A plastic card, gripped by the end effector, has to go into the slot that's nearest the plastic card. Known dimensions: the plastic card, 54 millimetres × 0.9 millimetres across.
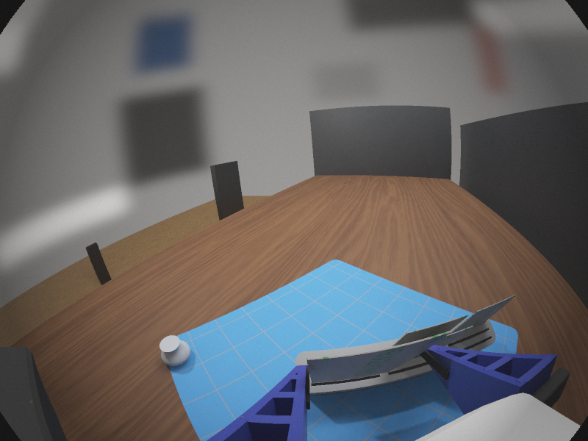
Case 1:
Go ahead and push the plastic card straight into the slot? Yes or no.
Yes. It's lined up and straight, so slide it straight in.
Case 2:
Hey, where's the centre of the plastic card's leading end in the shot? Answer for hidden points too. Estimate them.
x=351, y=378
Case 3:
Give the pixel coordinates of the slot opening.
x=346, y=381
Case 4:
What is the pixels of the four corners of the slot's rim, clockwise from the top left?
x=311, y=383, x=379, y=374, x=380, y=376, x=311, y=385
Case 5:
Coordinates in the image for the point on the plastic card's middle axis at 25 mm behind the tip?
x=357, y=373
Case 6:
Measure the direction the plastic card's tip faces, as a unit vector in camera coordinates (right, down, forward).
[0.08, 0.73, 0.68]
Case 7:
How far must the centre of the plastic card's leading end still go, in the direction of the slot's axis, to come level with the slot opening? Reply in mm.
Hard to tell from nearly end-on: roughly 19 to 39 mm. A side view would settle it.
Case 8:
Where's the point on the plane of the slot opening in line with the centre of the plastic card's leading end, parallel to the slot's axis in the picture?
x=346, y=381
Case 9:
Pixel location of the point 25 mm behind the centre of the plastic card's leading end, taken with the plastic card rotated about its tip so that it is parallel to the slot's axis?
x=357, y=373
